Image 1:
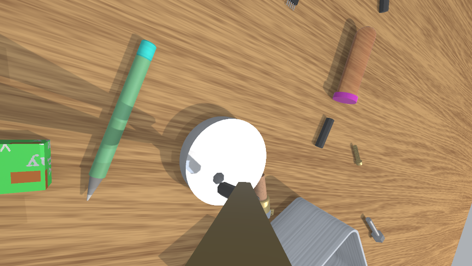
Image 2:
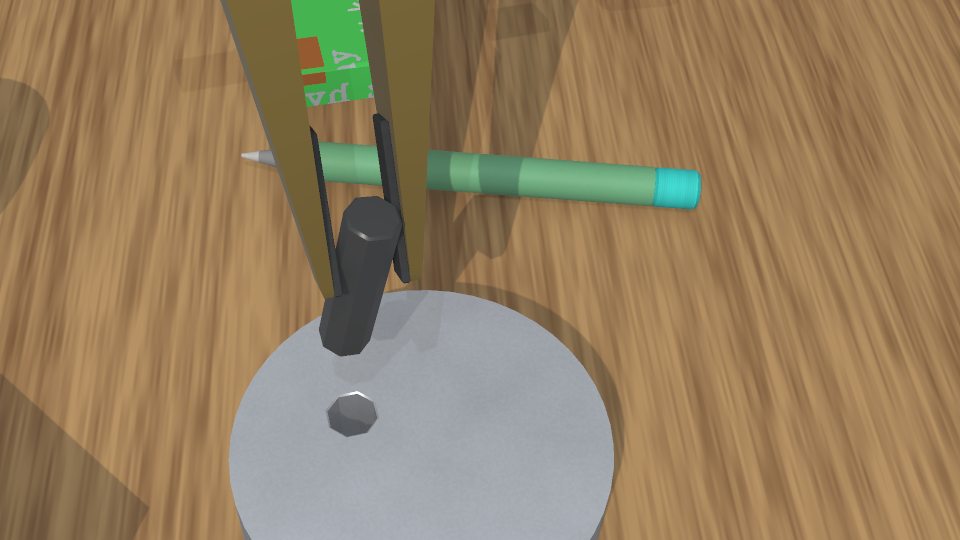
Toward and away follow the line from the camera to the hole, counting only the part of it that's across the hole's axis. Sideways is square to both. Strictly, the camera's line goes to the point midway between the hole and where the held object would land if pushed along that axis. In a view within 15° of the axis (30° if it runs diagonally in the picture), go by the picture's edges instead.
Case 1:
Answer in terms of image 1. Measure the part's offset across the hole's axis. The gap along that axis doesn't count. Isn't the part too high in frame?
No
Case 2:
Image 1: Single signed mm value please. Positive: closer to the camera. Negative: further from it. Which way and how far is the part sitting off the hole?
4.6
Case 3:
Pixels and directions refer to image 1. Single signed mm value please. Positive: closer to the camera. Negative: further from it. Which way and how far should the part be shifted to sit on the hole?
-4.6
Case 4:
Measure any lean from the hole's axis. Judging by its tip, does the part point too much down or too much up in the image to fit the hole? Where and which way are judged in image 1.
down
